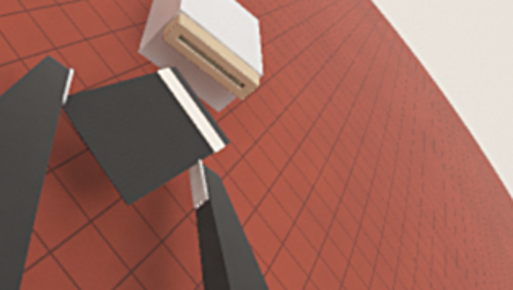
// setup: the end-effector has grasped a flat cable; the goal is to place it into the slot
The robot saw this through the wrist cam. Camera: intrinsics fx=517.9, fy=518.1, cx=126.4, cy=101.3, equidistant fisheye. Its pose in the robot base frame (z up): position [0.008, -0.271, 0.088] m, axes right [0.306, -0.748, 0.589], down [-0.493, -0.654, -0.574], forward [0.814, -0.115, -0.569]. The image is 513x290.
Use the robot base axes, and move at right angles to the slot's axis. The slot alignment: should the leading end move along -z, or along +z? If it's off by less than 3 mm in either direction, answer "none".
none
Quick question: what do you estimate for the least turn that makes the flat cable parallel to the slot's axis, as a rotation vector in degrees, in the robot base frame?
[0, -1, 33]
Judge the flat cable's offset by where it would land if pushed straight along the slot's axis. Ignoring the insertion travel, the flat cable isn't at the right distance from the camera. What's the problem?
It's too close to the camera.
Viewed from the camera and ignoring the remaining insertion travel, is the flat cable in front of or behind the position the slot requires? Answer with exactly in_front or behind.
in_front
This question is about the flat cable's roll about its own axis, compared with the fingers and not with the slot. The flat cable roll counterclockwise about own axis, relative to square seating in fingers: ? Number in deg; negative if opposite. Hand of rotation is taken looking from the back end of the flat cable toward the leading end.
0
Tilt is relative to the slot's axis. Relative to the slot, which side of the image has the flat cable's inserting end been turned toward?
Right
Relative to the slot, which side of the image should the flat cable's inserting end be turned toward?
Left
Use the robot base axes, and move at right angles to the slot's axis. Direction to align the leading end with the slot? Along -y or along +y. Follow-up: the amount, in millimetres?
2 mm -y
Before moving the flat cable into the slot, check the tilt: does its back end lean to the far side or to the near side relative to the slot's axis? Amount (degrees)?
23° to the near side
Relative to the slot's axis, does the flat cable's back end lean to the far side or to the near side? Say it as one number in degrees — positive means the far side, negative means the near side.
-23
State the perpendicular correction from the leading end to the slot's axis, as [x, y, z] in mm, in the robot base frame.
[0.4, -2.3, 0.0]
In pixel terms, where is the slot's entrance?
(211, 62)
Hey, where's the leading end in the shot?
(202, 104)
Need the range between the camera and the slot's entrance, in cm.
16.8 cm
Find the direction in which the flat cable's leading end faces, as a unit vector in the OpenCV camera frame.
[0.57, -0.19, 0.80]
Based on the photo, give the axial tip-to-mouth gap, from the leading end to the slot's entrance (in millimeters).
24
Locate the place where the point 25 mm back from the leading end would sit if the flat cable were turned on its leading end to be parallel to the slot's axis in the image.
(196, 165)
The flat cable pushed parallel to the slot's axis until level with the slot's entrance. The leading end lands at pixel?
(206, 58)
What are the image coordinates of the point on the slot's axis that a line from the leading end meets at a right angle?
(208, 108)
